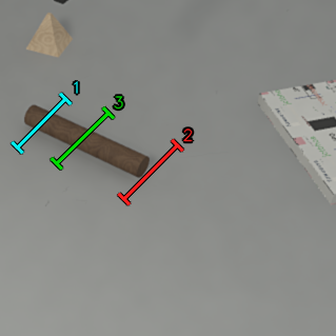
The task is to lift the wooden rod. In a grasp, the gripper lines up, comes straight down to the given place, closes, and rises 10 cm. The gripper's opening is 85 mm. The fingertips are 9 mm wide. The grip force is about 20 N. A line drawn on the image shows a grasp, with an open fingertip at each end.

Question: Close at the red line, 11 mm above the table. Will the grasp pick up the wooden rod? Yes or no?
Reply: No
